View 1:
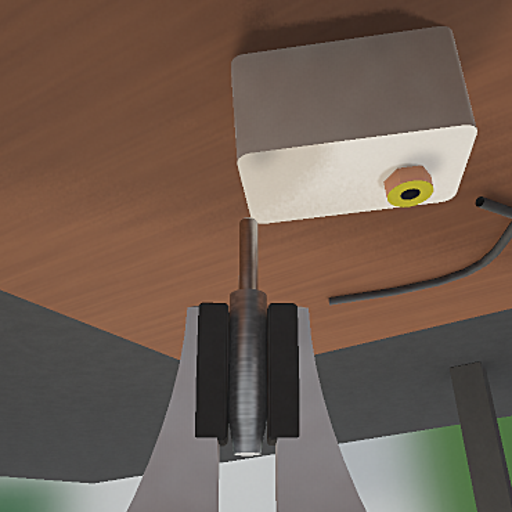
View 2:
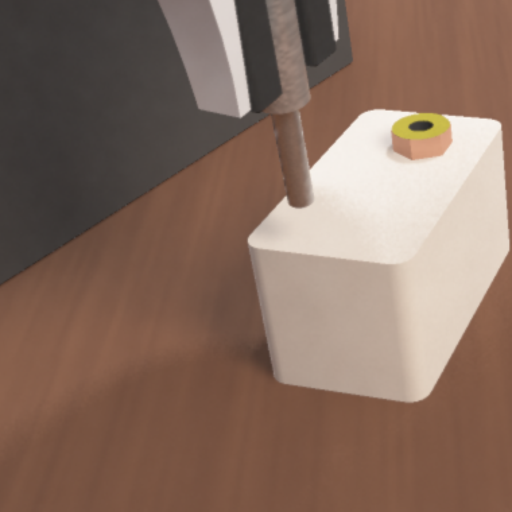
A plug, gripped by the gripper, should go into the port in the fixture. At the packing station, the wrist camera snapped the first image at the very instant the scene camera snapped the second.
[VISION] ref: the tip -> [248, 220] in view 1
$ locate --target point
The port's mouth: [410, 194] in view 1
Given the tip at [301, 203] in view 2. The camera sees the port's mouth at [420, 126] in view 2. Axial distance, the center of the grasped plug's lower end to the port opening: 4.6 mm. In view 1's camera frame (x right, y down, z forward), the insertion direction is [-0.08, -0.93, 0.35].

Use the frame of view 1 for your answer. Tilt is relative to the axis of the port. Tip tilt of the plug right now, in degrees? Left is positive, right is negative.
-4°
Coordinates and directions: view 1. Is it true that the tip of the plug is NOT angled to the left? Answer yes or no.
yes
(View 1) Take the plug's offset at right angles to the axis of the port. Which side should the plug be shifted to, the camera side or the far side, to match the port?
The far side, 7 mm.
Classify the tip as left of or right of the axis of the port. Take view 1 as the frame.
left
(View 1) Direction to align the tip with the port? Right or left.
right
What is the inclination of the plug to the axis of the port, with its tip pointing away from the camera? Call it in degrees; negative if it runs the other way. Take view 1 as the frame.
-1
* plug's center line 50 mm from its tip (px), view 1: [247, 449]
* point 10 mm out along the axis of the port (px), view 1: [417, 232]
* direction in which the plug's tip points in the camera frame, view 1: [-0.01, -0.95, 0.32]
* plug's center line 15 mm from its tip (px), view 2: [286, 118]
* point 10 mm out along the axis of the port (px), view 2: [415, 74]
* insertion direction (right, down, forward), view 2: [0.04, 0.87, 0.49]
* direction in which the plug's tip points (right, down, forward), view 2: [0.03, 0.83, 0.56]
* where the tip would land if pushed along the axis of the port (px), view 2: [306, 229]
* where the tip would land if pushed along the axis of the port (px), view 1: [247, 202]
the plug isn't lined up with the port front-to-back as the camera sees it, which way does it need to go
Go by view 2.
back, away from the camera
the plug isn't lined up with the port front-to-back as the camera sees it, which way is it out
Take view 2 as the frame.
forward, toward the camera
